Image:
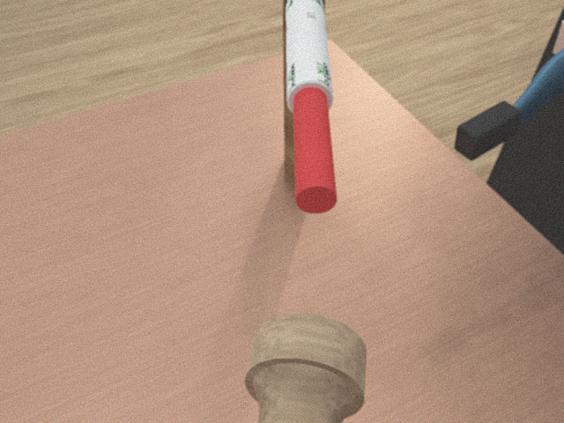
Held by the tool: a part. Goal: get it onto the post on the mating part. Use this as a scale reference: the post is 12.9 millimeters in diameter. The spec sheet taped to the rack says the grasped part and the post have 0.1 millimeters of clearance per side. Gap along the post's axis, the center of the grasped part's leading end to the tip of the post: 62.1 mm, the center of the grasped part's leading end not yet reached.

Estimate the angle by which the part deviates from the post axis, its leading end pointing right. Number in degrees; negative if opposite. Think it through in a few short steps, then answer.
Leading end at (310,346)
10 mm back along its center line: (302,397)
If it were straight, that would be at (312,402)
The difference has a component of 9.6 px left
At about 5.95 px/mm, that's 9.6 / 5.95 = 1.6 mm
Its tail end leans asin(1.6 / 10) = 9° that way, so its leading end points right
Answer: 9
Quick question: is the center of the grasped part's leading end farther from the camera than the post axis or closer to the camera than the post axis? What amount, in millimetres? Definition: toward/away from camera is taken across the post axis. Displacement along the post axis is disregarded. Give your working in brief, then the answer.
Leading end at (310,346), post at (316,200)
Gap along the axis ≈ 62.1 mm
Pushed straight on, it lands at (301,126)
Its miss has a component of 74.4 px closer to the camera
Scale that way ≈ 2.5 px/mm
Offset = 74.4 / 2.5 = 29.8 mm
Answer: 29.8 mm closer
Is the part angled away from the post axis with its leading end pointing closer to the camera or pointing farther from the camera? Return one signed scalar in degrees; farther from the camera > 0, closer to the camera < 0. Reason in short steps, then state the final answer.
If it were straight, the part would be seen about 65° from end-on
It's seen about 57° from end-on
Its tail end leans 65 - 57 = 8° closer to the camera, so its leading end points farther from the camera
Answer: 8
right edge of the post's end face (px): (337,199)
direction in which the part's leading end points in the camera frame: [0.17, -0.66, 0.73]
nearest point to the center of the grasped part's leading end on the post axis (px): (328,403)
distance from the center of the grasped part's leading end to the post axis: 29.9 mm
